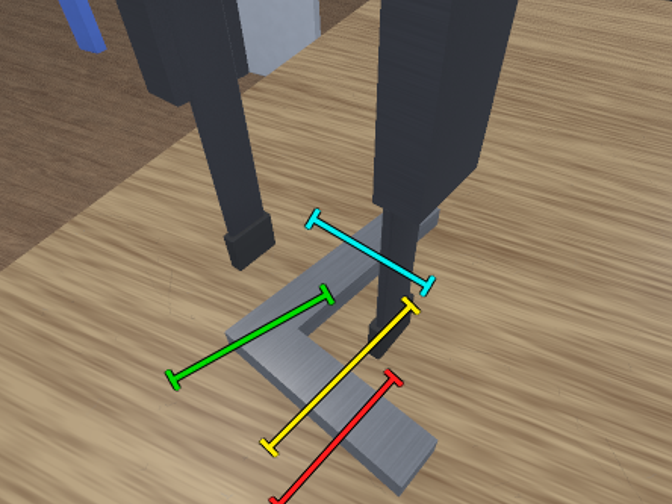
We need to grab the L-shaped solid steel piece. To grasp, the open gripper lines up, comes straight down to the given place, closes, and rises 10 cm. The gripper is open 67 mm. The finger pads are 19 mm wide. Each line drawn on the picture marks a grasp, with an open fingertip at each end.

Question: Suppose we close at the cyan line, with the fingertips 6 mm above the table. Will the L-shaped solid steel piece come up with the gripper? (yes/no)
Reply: yes
